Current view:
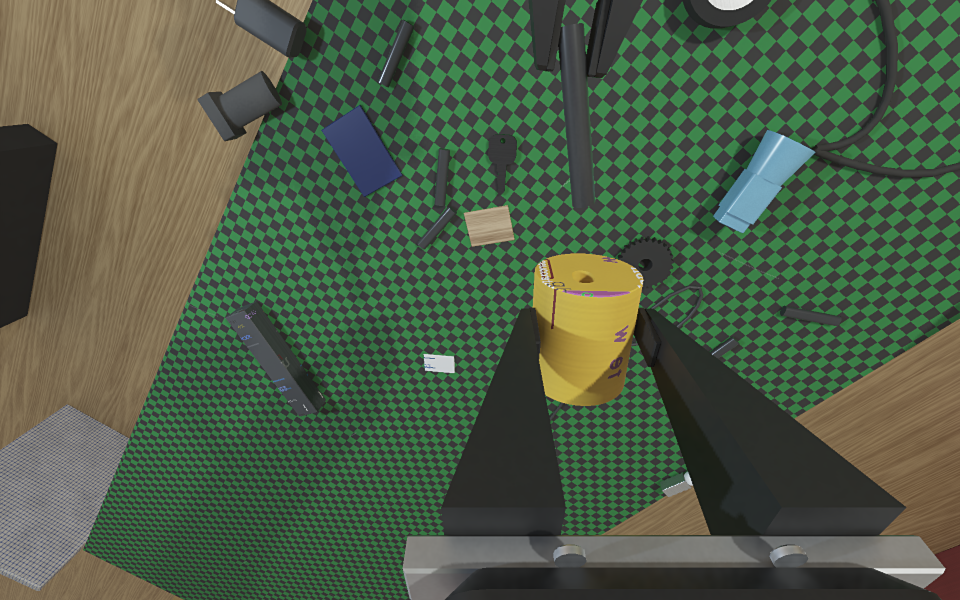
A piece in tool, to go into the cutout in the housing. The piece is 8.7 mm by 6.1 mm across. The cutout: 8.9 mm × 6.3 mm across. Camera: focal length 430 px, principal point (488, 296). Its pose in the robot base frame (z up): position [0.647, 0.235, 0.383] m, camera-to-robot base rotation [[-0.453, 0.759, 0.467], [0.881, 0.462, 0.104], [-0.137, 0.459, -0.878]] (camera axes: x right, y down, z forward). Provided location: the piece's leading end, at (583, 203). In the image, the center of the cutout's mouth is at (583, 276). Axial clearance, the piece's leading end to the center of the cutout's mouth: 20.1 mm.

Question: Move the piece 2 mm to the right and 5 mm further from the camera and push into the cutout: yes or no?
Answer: No. That move goes the wrong way. Tilt the piece's back end 10.0 deg to the right, pivoting on its tip. Turn it 16.9 deg anticlockwise, as seen from its back end. Shift the piece 2 mm to the right and 5 mm nearer to the camera. Then guide it straight in.

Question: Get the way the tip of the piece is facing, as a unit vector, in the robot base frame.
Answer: [0.80, 0.60, 0.01]

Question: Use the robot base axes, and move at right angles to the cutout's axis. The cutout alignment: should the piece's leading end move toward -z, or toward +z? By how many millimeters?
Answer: 6 mm +z

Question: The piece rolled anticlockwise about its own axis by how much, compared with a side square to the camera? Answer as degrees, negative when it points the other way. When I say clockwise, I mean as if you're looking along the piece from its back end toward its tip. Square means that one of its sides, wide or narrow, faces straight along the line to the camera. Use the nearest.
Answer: -8.7

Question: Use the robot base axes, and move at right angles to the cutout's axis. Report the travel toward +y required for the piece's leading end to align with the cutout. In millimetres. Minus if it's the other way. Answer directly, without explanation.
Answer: 1

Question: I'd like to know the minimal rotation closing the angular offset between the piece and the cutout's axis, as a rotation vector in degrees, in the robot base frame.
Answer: [0, 0, -10]

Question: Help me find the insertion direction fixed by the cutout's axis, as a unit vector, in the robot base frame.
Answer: [0.89, 0.45, 0.01]

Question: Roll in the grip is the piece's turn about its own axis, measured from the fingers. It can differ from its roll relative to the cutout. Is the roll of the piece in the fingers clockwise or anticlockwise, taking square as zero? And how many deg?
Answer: 17.1 deg clockwise
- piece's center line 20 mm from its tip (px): (578, 128)
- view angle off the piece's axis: 74.9 deg
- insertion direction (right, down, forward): [0.00, 0.89, 0.45]
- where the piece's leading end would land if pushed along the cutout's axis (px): (576, 268)
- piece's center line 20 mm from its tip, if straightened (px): (591, 127)
